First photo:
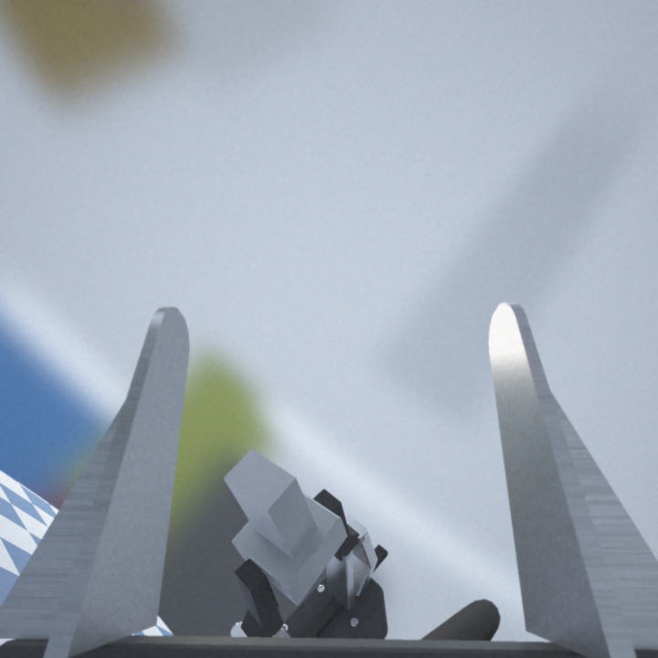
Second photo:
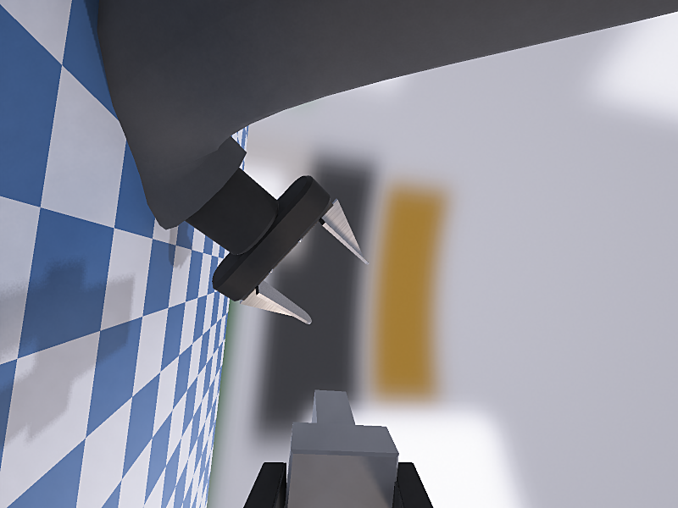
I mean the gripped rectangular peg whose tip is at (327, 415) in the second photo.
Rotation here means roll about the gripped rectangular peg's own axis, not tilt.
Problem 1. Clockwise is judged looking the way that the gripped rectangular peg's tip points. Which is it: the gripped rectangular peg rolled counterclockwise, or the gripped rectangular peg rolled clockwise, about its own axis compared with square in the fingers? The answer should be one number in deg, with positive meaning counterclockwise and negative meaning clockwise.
-6
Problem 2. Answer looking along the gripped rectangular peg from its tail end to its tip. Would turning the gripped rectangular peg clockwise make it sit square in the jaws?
No
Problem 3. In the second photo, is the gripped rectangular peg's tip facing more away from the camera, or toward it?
Away
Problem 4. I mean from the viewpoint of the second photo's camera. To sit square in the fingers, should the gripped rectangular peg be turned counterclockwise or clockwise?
Counterclockwise
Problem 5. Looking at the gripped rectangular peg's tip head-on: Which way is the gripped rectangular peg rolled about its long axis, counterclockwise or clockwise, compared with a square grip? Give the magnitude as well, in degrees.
Counterclockwise, 6 degrees
